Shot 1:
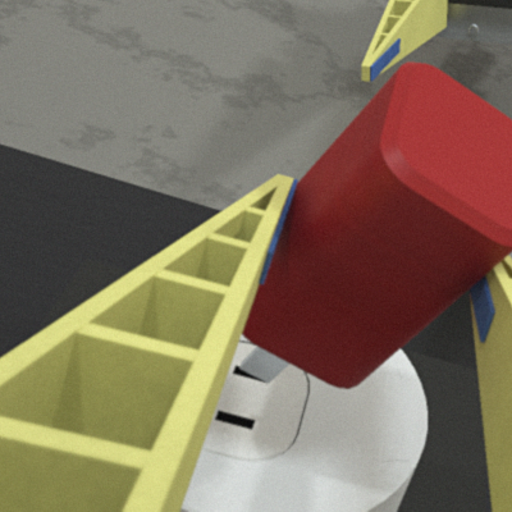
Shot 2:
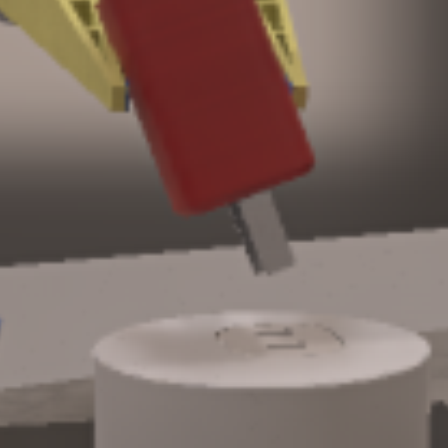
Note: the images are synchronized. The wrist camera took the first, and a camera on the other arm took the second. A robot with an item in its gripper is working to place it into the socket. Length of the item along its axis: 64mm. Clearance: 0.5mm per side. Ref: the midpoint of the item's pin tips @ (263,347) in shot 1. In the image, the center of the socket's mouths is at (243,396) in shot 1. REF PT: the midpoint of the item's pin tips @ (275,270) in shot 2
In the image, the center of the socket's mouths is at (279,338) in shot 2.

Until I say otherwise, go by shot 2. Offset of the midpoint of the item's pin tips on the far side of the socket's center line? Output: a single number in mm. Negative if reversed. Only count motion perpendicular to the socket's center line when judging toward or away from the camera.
0.5
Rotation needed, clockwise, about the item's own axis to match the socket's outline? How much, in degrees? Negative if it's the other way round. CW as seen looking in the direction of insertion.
2
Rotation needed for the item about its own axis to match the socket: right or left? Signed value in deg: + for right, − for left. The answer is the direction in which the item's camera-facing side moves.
-2
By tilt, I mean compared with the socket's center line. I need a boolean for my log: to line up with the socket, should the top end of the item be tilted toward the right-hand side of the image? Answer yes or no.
yes
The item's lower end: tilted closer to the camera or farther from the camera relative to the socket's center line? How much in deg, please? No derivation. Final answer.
5 deg closer
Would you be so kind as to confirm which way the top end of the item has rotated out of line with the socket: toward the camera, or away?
Away
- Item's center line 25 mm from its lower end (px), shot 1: (333,276)
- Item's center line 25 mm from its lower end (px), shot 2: (231,154)
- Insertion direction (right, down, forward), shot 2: [-0.02, 0.99, 0.17]
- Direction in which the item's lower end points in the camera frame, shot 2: [0.35, 0.93, 0.10]
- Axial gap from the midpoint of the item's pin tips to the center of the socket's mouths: 14.2 mm
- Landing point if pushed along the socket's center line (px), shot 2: (275,338)
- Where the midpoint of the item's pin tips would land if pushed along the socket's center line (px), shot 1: (247,400)
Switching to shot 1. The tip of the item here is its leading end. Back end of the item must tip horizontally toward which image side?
Left
